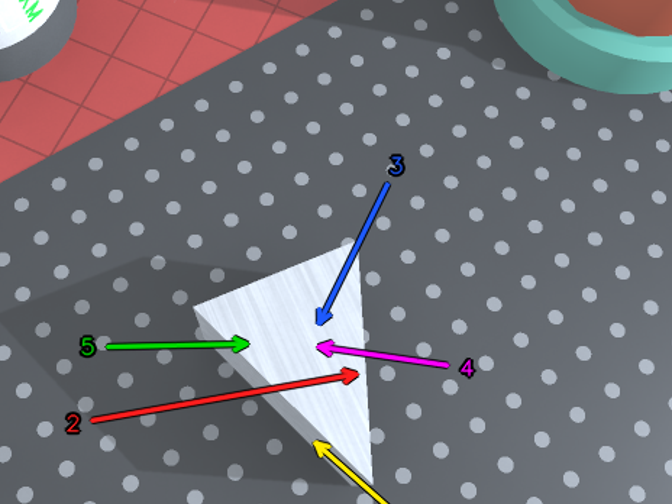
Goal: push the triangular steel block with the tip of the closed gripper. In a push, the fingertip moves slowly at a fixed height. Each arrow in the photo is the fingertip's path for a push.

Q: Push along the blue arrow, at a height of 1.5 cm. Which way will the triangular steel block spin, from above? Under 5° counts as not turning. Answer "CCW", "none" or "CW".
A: none
